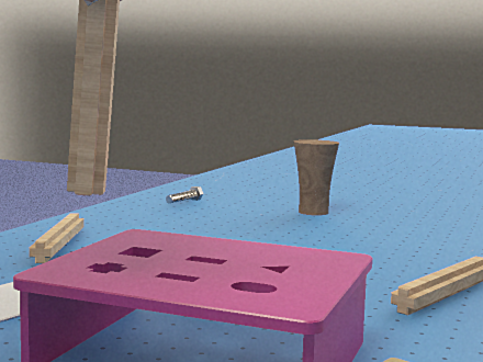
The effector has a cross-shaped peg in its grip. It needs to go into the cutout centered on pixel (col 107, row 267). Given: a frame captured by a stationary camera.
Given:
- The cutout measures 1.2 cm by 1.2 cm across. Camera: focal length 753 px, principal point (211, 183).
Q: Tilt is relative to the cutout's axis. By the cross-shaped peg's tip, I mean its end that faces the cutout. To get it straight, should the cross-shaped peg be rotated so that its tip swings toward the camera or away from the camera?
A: Toward the camera
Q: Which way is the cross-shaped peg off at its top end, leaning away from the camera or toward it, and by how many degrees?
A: Toward the camera, 2°
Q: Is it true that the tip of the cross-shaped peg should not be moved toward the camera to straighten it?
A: No
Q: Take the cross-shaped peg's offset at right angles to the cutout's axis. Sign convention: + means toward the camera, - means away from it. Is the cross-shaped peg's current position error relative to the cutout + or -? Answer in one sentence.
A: The error is +.
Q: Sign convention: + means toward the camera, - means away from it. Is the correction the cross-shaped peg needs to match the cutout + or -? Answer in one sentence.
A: The correction is -.
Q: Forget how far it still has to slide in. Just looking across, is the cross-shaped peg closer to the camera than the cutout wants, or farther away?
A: closer
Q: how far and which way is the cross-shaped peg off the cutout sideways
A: 6.2 mm left
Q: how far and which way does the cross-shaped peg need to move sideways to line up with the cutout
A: 6.2 mm right
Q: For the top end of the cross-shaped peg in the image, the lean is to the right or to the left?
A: right
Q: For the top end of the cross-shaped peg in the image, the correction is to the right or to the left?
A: left
